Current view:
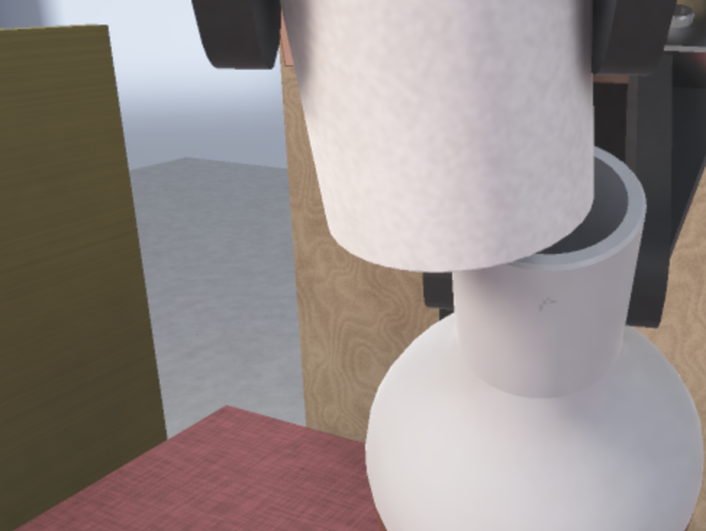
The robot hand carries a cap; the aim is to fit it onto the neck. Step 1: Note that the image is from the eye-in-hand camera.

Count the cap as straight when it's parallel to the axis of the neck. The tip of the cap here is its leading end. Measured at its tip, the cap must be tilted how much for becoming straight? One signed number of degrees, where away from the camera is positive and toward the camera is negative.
+14°
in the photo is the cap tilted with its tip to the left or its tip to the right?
right
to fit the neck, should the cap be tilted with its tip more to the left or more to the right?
left
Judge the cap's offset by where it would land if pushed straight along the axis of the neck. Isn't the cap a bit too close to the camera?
Yes
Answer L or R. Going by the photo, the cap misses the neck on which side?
L
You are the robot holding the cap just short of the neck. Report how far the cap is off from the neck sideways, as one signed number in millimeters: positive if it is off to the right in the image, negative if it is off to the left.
-7.8 mm
